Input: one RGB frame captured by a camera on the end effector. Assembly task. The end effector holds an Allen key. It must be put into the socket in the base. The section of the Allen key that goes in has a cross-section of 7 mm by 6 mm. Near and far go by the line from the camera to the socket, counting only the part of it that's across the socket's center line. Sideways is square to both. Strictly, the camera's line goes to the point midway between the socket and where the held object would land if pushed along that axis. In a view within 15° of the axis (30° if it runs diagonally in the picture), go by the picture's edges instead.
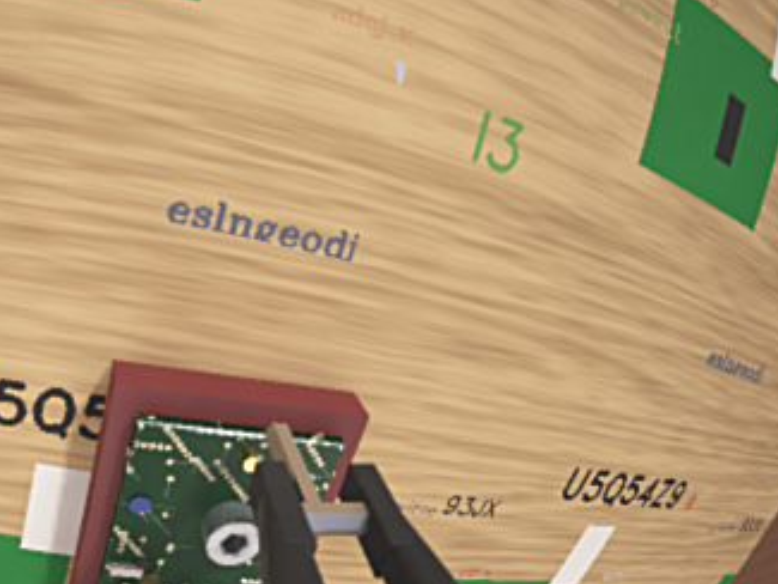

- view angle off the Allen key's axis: 37 degrees
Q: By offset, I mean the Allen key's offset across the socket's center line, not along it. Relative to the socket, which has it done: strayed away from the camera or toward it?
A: toward
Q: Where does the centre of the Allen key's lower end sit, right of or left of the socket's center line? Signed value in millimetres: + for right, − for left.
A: +19.0
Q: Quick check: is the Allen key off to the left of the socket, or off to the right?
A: It's off to the right.
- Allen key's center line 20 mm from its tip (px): (297, 483)
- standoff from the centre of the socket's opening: 2.0 mm
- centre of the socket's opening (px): (234, 545)
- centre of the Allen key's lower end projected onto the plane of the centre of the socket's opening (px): (274, 428)
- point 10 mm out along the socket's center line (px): (240, 570)
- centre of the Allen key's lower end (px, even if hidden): (276, 432)
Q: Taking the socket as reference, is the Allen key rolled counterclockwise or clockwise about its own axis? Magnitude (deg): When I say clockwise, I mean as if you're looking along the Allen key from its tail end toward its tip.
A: Unclear from this view: probably between 14 degrees clockwise and 17 degrees counterclockwise. I'd look again from closer, or from another side.
